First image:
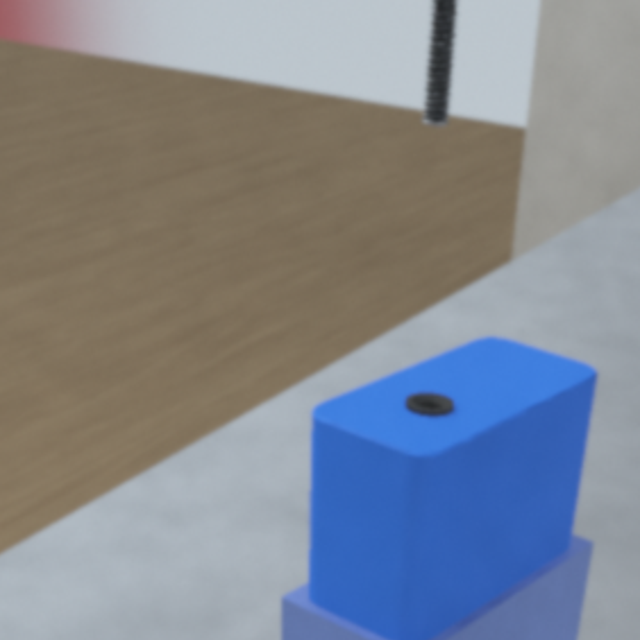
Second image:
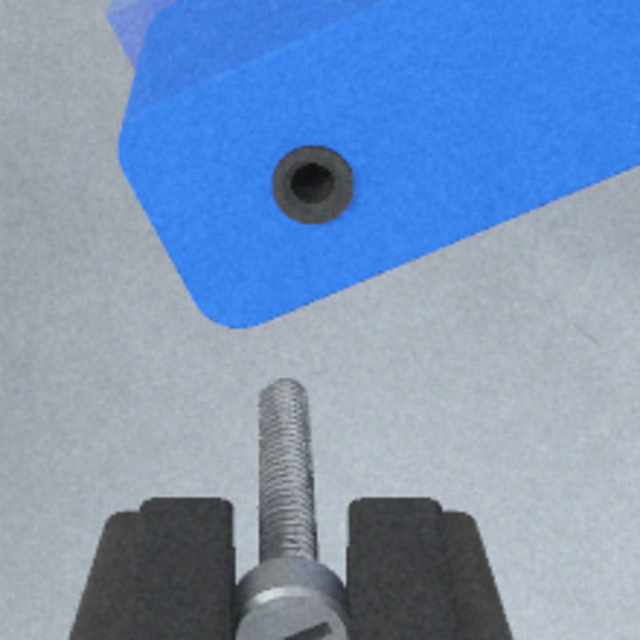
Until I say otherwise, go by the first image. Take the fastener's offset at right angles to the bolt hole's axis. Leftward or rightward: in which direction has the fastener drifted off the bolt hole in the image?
Leftward
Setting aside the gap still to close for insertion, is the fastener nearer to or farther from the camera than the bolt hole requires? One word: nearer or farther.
nearer
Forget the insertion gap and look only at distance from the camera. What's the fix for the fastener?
Move it away from the camera.
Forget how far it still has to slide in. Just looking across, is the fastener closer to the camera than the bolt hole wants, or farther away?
closer
